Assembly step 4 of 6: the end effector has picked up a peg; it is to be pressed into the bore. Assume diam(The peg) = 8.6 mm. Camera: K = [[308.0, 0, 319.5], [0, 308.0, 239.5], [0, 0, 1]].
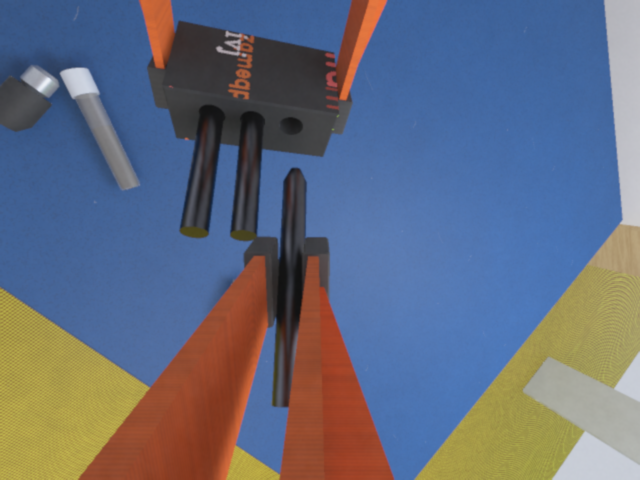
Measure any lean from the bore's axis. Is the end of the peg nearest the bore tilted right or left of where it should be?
right
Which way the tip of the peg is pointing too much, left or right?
It points too much to the right.
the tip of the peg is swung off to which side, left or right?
right
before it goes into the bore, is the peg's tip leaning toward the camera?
yes
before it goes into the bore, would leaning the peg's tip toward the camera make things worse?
yes
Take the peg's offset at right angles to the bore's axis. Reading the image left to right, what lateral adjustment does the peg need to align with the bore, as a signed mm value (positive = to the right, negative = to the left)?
-1.8 mm
